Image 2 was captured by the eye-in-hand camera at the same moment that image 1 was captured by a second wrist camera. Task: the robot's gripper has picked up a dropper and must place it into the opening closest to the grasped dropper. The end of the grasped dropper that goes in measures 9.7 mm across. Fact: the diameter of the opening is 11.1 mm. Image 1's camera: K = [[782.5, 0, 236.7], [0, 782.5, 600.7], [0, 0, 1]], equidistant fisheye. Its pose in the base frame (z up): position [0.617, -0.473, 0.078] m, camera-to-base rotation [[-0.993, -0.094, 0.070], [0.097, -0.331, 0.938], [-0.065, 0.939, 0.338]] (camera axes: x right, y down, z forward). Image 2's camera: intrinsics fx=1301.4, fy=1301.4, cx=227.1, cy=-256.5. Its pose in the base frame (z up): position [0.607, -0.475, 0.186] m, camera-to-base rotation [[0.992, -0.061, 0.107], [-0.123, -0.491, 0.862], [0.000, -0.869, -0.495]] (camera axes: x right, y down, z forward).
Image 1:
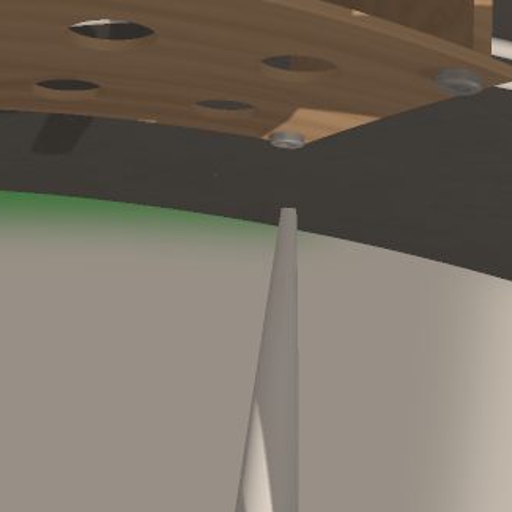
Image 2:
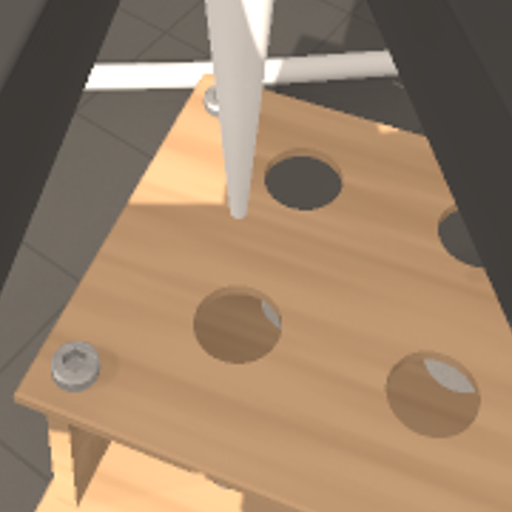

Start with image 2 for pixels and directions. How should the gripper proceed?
Shift the dropper 1 mm toward the camera. Then guide it straight in.
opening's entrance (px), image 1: [298, 69]
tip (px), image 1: [288, 208]
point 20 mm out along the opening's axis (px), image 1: [289, 211]
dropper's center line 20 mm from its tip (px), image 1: [278, 358]
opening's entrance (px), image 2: [237, 323]
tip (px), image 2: [238, 212]
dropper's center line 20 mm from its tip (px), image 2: [239, 86]
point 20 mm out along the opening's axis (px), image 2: [238, 213]
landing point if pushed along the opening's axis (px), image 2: [237, 319]
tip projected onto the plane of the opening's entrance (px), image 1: [298, 70]
